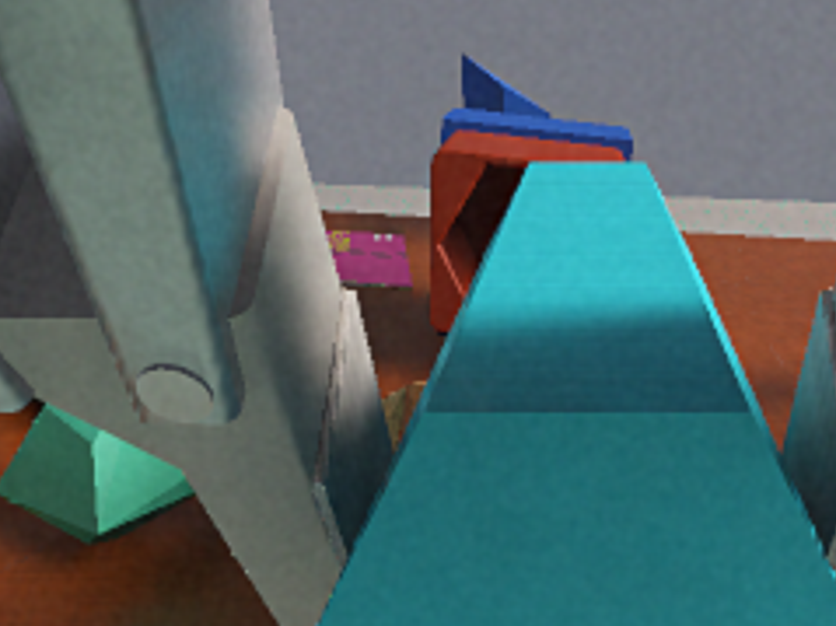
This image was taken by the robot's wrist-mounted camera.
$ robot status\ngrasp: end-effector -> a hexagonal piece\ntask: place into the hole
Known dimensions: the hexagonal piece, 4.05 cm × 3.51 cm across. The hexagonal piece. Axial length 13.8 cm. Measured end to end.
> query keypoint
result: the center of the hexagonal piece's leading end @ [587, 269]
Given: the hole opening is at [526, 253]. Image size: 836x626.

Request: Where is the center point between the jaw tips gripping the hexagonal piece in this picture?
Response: [587, 563]
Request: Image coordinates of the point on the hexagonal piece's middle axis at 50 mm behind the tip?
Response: [587, 339]
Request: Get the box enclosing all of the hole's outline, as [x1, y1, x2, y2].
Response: [444, 166, 608, 334]
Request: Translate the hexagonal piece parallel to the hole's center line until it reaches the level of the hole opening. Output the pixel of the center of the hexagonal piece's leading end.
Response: [583, 208]
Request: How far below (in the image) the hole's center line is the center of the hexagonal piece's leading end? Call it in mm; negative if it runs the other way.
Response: -10.0
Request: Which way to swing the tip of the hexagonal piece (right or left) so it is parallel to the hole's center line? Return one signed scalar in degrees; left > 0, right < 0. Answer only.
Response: 1
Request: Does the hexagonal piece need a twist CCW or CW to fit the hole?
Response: It needs a 6° twist CW.
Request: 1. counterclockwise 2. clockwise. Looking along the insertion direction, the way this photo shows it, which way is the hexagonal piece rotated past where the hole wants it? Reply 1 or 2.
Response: 1
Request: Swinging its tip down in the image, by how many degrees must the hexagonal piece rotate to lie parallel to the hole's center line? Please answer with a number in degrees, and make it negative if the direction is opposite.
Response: -1
